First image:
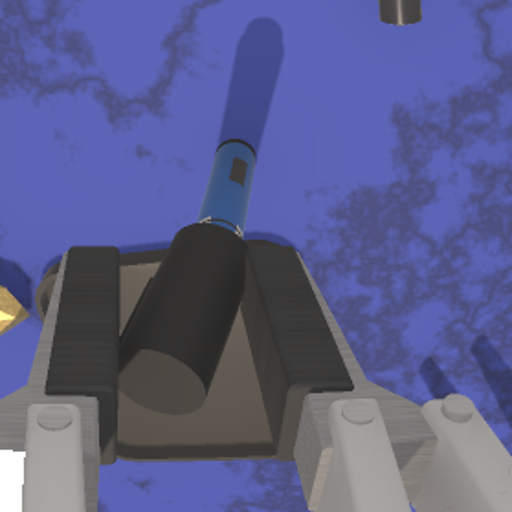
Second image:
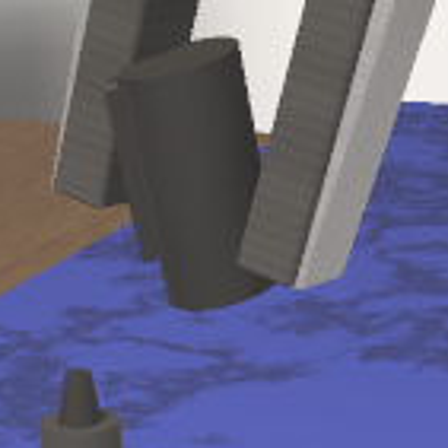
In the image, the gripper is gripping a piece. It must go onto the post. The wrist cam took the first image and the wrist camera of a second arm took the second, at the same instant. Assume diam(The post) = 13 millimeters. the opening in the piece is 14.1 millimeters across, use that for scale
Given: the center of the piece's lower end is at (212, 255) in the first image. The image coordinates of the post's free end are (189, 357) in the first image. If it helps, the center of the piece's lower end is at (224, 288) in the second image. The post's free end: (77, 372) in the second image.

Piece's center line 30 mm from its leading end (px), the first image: (165, 364)
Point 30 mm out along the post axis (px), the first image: (166, 451)
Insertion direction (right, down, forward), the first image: [0.23, -0.54, 0.81]
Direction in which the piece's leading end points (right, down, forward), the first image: [0.35, -0.63, 0.69]
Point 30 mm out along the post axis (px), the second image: (70, 157)
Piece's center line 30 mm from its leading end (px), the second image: (184, 88)
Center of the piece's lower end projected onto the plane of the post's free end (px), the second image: (224, 315)
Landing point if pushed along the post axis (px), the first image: (214, 244)
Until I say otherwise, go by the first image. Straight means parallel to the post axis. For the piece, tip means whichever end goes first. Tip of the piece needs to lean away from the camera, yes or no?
Yes
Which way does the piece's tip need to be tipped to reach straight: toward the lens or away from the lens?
Away from the lens, by 9°.
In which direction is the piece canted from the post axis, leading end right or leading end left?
Right
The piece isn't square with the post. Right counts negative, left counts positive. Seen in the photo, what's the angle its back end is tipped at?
7°
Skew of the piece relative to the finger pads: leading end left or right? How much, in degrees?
Right, 21 deg
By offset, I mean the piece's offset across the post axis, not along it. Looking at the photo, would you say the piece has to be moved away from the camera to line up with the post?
Yes
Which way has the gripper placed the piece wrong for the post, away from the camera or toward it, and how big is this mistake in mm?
Toward the camera, 32.8 mm.
